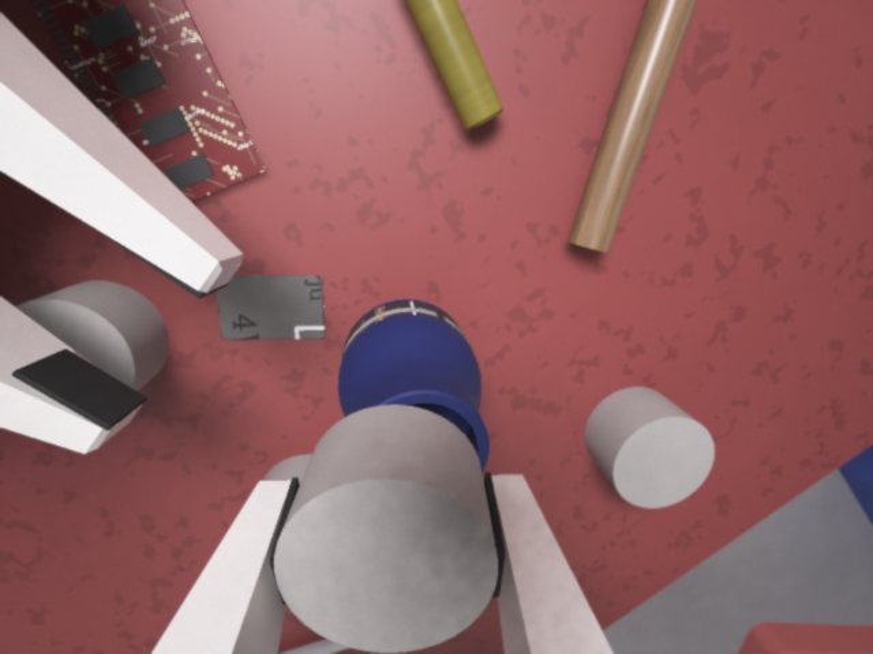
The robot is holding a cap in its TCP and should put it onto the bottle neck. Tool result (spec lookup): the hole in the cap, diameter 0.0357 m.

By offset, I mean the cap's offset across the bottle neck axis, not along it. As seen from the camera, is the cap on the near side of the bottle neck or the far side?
near

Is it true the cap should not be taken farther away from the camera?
No

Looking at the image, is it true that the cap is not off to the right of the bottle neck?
Yes

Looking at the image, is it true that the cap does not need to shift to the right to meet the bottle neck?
No

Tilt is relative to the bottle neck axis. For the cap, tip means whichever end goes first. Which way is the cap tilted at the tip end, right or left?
Right

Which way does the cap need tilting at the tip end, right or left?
Left

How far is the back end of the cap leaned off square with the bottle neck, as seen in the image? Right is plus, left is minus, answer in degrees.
-6°
